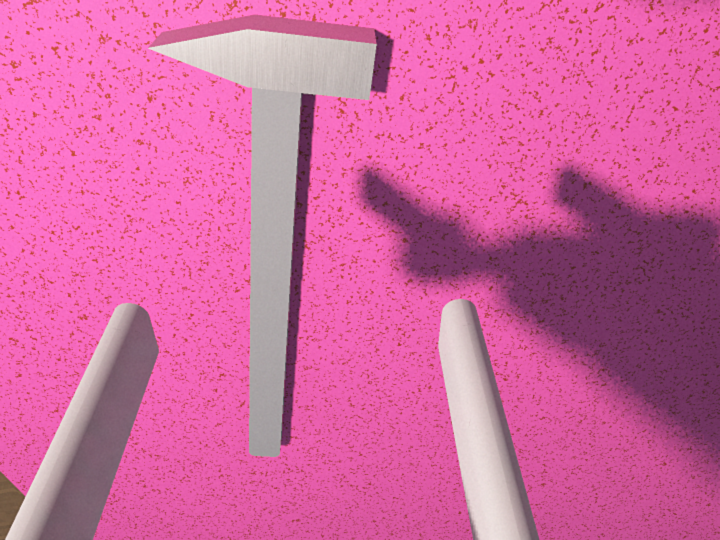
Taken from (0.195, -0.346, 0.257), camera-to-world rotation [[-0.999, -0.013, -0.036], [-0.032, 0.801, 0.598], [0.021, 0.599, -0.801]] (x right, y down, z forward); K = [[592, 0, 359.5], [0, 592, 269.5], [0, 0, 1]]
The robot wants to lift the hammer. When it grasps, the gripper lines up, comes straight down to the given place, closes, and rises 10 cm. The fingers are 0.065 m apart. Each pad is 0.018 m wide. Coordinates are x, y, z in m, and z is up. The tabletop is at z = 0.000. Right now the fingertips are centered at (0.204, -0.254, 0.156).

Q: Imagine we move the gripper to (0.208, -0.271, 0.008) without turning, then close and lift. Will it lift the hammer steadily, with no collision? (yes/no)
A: no

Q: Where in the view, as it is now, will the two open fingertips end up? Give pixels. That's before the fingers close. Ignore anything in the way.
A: (232, 55) and (390, 54)

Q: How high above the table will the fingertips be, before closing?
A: 0.008 m

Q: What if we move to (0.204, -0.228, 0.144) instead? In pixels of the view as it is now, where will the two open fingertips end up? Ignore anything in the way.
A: (182, 372) and (423, 368)

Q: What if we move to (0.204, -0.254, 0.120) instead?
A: (190, 241) and (424, 239)
